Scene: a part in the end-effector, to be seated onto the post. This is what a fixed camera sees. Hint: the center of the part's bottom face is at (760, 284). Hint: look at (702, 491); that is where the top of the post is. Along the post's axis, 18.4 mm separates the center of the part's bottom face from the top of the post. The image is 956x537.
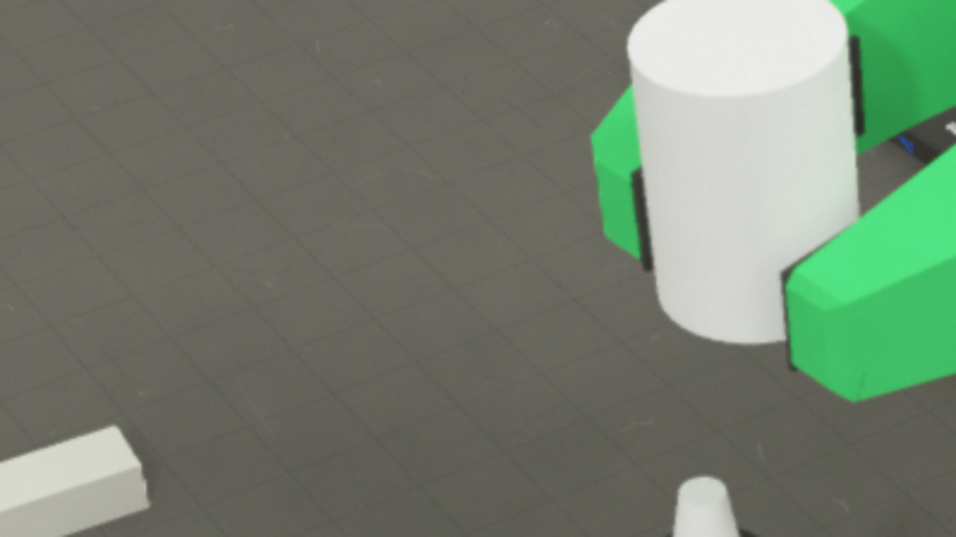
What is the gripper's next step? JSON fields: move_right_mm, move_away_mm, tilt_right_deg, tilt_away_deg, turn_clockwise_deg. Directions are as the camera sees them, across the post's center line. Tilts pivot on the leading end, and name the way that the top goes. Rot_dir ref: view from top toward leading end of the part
{"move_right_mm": -7.1, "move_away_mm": -9.2, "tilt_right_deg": 2, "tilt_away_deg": 1, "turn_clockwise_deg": 0}

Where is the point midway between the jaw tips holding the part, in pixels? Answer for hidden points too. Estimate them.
(710, 272)

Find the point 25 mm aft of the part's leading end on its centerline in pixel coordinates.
(739, 66)

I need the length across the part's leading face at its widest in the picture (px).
205 px

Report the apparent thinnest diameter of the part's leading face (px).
118 px

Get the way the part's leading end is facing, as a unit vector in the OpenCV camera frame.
[0.06, 0.75, 0.65]

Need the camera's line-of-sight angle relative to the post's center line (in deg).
52°

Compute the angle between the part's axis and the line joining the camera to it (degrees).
55°

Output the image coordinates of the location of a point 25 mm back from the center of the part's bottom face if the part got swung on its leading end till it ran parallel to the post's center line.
(748, 63)

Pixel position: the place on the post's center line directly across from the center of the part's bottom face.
(691, 341)

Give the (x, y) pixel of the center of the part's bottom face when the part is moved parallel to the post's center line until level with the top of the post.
(768, 432)

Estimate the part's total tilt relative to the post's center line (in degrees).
2°
